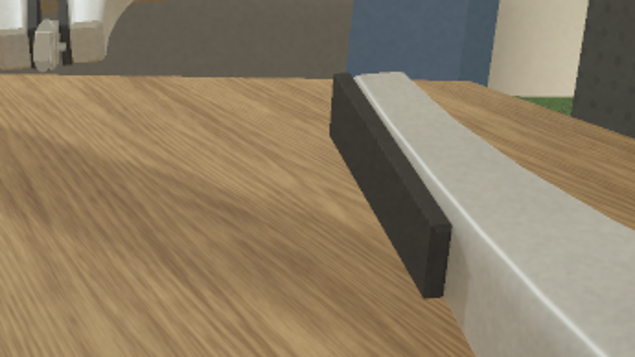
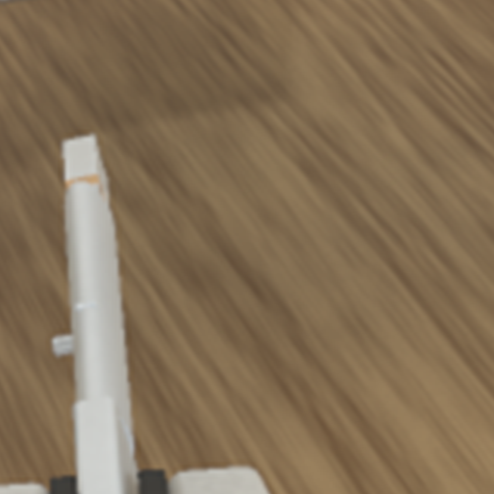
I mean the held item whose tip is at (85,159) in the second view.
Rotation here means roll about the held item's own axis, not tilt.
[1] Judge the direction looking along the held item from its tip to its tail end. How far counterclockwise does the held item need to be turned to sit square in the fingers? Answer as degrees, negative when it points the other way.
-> +9.5
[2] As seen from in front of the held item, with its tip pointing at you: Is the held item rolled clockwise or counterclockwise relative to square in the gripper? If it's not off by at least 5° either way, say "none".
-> clockwise
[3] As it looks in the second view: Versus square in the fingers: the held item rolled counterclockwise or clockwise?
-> counterclockwise
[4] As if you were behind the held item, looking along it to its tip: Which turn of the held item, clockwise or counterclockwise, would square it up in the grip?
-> clockwise
